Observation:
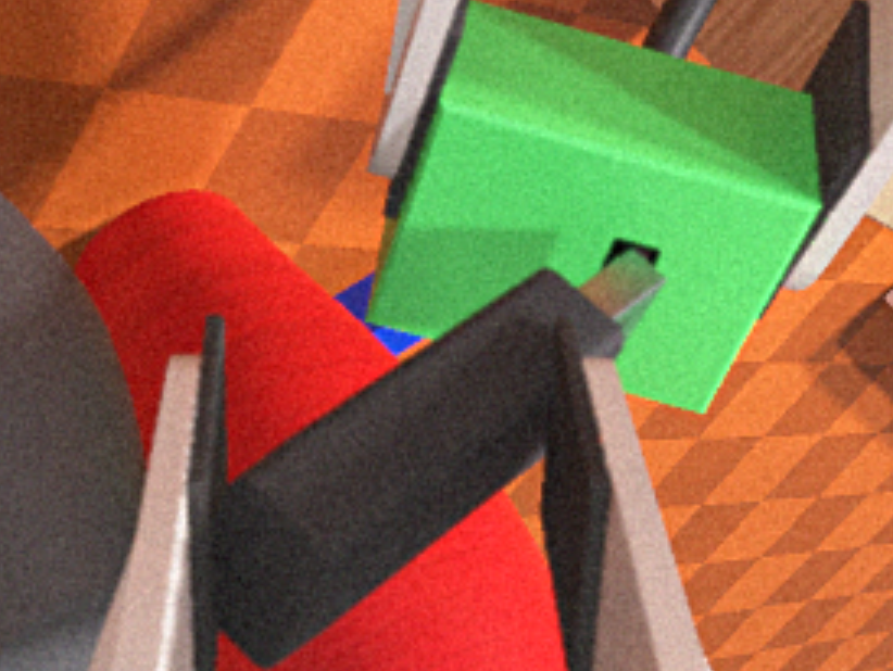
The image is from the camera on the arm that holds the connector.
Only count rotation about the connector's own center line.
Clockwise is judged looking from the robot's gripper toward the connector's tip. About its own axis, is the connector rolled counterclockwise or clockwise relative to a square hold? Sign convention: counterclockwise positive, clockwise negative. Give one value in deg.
-23

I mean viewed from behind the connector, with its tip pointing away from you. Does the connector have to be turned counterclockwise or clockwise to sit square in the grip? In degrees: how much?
23 degrees counterclockwise

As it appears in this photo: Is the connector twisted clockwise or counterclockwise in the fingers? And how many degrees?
23 degrees clockwise
